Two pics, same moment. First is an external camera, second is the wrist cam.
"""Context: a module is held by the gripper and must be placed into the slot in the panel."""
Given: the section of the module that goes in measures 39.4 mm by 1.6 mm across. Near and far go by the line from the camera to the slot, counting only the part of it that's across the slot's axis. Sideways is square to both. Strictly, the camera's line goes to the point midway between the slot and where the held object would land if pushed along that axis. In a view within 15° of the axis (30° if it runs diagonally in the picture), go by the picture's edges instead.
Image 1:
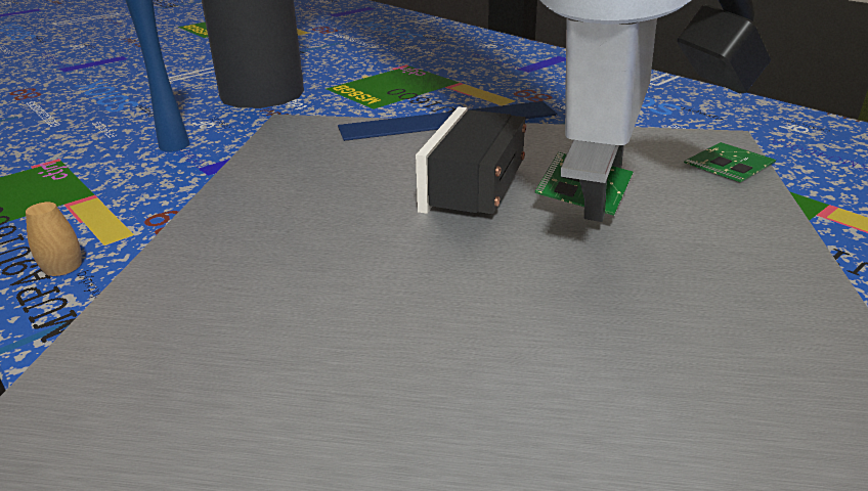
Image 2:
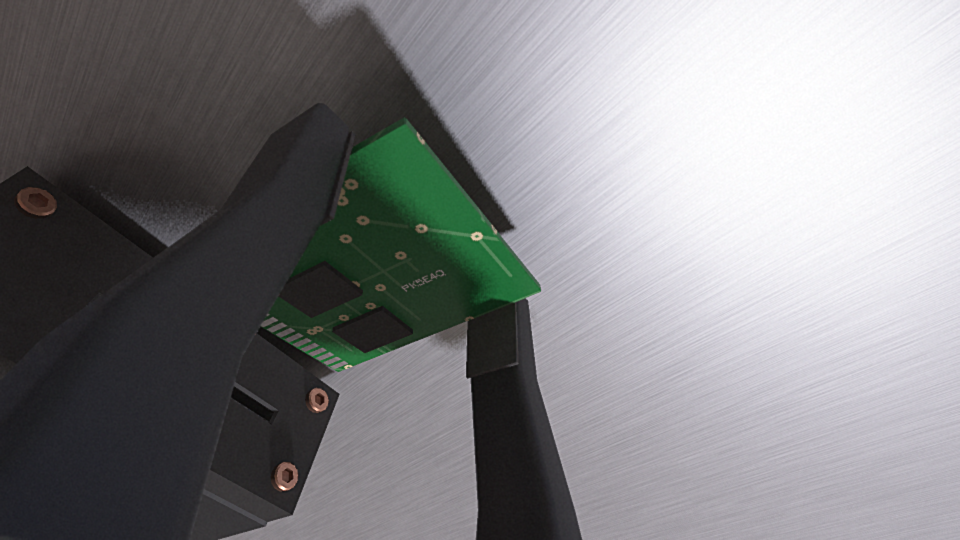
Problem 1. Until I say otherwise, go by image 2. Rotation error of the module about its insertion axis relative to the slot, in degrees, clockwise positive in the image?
-13
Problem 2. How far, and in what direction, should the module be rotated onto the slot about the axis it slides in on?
13 degrees clockwise
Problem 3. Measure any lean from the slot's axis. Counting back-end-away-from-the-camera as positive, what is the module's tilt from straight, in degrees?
8 degrees
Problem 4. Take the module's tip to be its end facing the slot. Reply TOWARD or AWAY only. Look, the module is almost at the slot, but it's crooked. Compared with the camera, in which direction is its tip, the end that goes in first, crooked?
TOWARD
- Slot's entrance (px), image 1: (508, 167)
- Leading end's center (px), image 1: (546, 171)
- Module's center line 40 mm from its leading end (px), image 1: (614, 190)
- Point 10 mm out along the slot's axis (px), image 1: (524, 169)
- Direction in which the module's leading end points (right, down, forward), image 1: [-0.89, -0.30, 0.34]
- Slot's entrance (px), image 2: (192, 363)
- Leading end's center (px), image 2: (261, 323)
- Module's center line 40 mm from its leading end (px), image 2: (453, 233)
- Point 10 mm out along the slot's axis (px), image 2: (220, 347)
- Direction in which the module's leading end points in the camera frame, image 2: [-0.87, 0.37, 0.33]
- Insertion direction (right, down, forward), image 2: [-0.79, 0.40, 0.46]
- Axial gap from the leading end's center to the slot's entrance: 23.0 mm
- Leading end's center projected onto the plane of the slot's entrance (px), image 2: (192, 364)
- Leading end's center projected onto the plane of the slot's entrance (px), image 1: (508, 167)
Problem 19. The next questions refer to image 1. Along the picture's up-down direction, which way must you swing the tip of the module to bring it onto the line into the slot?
Downward
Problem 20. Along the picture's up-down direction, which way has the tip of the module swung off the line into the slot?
Upward
